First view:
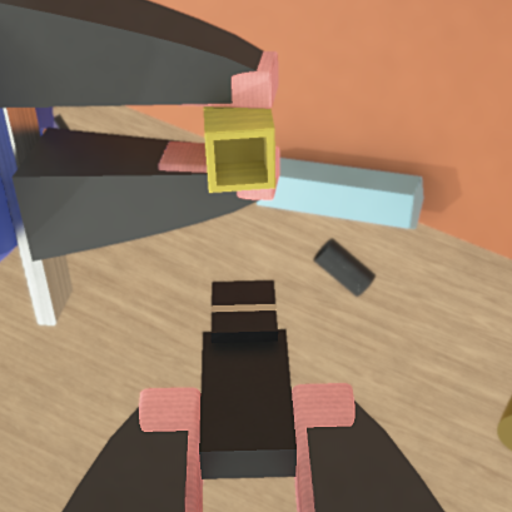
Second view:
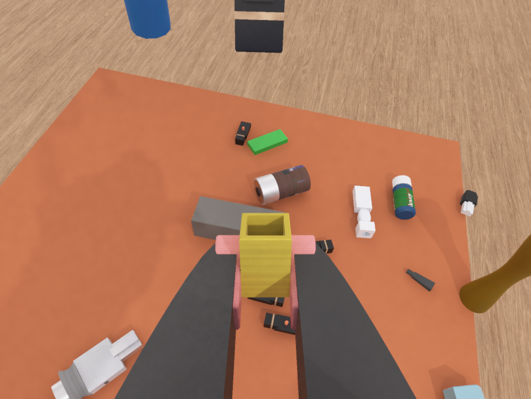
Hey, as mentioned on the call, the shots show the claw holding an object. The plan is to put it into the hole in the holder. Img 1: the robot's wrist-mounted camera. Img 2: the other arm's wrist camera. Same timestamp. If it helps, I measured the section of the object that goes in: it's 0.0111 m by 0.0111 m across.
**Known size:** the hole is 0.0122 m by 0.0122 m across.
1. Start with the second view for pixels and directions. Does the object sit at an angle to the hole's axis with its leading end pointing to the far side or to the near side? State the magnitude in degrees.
far side, 2°
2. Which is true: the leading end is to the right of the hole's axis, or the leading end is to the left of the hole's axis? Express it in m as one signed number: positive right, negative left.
-0.0015
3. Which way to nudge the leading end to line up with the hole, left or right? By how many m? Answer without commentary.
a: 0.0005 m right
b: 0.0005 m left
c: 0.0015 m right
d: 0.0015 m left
c
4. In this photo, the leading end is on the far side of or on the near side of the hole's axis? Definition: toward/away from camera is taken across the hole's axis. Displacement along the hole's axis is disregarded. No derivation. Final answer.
near side
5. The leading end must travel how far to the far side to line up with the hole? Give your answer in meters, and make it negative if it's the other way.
0.0025
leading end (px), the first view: (243, 302)
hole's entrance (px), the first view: (241, 162)
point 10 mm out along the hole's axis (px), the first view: (243, 184)
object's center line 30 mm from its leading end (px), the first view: (247, 430)
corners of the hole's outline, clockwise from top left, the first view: (213, 140), (266, 136), (267, 182), (216, 186)
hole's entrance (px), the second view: (265, 224)
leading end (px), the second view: (259, 48)
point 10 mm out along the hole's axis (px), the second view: (265, 197)
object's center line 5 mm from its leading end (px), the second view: (259, 26)
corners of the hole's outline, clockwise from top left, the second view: (247, 215), (283, 215), (285, 235), (245, 235)
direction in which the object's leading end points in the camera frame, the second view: [-0.02, 0.86, 0.51]
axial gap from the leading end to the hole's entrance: 0.0532 m
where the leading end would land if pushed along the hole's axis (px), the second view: (260, 229)
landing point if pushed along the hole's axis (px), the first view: (230, 157)
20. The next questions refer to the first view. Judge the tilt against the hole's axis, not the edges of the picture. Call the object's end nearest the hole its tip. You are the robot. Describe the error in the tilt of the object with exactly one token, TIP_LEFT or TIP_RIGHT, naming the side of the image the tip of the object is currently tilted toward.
TIP_RIGHT
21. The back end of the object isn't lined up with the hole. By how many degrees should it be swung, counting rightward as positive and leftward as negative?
+2°
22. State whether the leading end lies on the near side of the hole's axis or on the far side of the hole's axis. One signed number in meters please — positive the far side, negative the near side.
-0.0016
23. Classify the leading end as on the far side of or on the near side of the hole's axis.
near side
